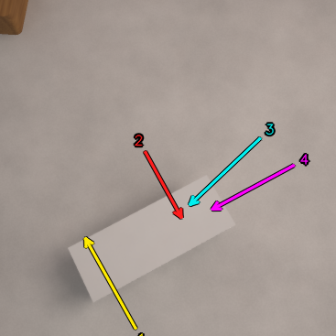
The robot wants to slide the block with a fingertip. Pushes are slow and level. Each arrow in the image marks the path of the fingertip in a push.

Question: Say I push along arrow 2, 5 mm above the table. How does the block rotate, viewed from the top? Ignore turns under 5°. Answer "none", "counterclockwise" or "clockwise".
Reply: clockwise
